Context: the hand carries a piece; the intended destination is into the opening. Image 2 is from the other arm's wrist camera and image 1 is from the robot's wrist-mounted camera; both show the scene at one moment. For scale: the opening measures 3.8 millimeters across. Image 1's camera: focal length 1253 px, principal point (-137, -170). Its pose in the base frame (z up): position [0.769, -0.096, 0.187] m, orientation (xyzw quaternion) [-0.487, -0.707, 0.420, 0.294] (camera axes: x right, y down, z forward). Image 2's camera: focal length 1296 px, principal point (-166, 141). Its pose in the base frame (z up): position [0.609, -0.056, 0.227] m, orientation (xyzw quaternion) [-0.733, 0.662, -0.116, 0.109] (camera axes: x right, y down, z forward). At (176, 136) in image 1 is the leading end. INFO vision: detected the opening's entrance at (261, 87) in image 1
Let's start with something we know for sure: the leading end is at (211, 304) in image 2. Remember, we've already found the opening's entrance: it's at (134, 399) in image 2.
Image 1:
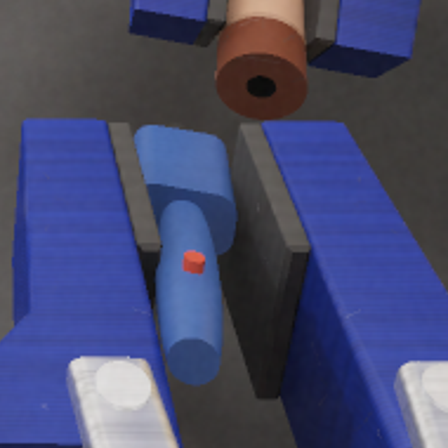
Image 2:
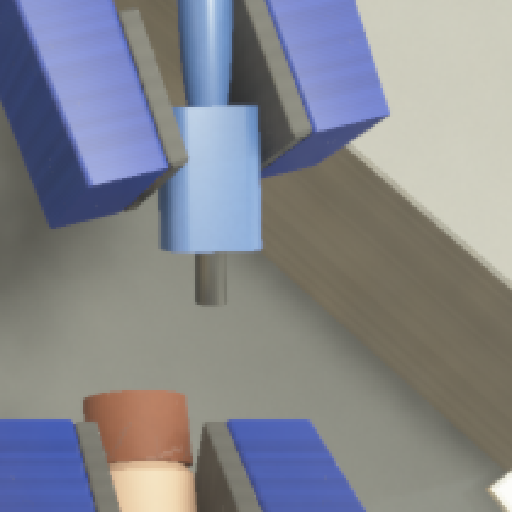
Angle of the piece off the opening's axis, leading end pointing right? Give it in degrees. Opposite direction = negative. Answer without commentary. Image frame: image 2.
-4.1

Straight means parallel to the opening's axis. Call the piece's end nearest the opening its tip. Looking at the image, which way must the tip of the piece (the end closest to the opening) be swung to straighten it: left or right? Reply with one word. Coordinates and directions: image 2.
right

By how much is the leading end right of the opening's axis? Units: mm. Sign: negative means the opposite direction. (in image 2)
10

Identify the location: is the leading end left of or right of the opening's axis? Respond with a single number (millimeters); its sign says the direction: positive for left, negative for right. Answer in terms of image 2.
-10

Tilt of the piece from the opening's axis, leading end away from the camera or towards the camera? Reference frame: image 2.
away

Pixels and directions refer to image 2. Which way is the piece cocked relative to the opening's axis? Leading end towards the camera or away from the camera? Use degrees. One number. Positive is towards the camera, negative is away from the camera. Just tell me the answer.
-21.4

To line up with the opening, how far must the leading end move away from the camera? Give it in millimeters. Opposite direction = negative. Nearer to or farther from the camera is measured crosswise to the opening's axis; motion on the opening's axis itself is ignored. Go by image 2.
-3

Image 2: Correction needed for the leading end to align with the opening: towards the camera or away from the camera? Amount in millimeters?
3 mm towards
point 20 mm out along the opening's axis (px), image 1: (261, 201)
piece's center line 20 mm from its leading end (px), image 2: (207, 131)
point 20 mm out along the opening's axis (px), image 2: (119, 229)
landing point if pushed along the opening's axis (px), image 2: (221, 400)
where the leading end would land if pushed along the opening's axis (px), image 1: (181, 76)
